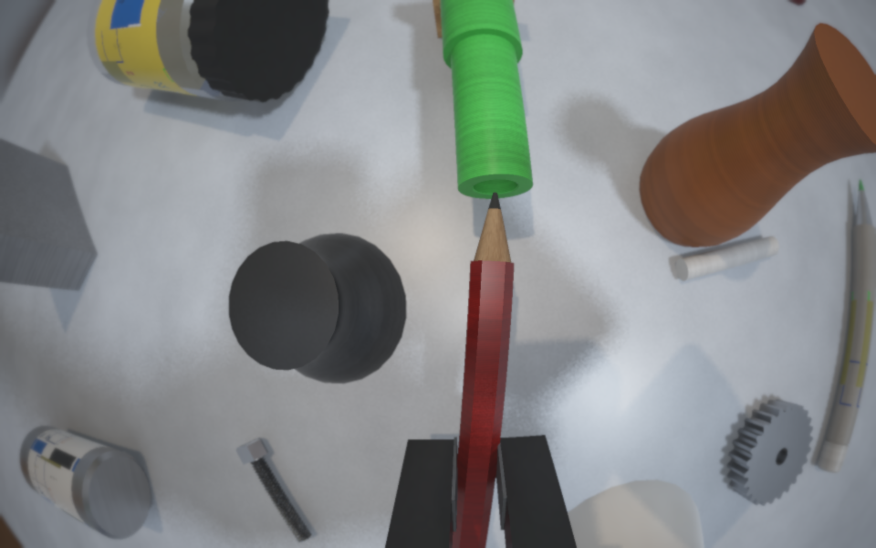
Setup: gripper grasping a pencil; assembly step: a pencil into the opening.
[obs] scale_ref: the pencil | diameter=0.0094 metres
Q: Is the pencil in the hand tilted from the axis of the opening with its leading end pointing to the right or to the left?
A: right
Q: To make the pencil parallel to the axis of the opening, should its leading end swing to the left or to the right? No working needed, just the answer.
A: left
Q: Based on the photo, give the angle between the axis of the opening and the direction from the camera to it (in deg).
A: 71
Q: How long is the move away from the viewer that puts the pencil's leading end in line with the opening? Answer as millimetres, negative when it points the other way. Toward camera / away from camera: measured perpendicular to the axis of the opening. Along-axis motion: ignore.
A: 3
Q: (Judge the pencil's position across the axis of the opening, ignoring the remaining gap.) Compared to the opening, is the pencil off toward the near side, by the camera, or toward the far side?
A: Toward the near side, 3 mm.
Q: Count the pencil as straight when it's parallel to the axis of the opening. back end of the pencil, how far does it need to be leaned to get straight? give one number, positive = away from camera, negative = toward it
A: -6°
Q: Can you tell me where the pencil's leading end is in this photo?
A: (495, 192)
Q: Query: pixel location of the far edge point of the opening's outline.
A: (496, 194)
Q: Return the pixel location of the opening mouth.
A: (495, 187)
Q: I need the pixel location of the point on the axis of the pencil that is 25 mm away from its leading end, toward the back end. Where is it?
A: (489, 309)
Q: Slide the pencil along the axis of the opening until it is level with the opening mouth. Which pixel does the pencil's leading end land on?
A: (494, 182)
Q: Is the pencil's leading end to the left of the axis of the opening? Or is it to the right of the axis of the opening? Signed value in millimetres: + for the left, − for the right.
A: 0
